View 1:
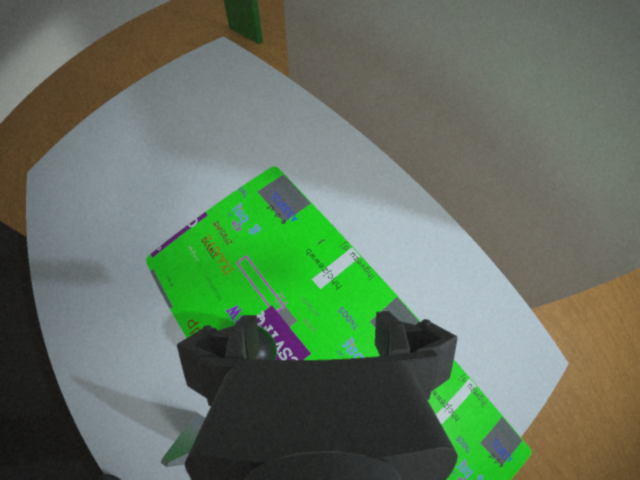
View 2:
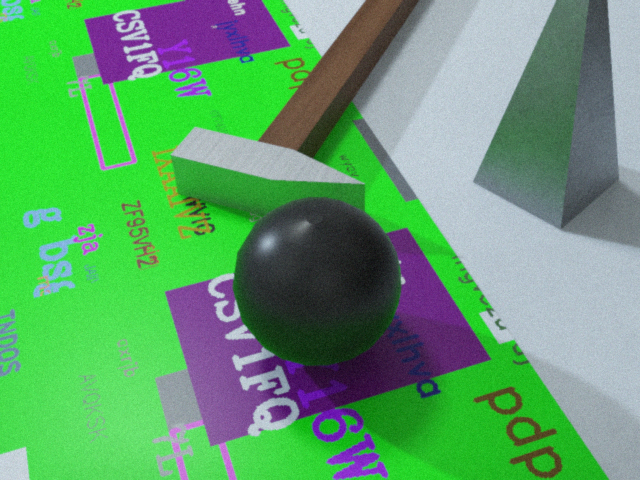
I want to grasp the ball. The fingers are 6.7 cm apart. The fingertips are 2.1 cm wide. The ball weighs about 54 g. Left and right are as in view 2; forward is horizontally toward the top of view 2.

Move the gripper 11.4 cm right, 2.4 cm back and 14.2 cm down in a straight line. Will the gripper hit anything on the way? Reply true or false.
true
